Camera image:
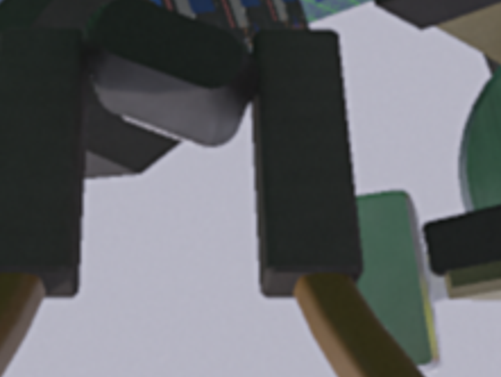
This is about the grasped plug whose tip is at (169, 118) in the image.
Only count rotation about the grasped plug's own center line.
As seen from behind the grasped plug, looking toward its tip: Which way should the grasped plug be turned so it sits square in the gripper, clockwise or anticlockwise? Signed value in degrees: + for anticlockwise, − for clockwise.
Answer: 21
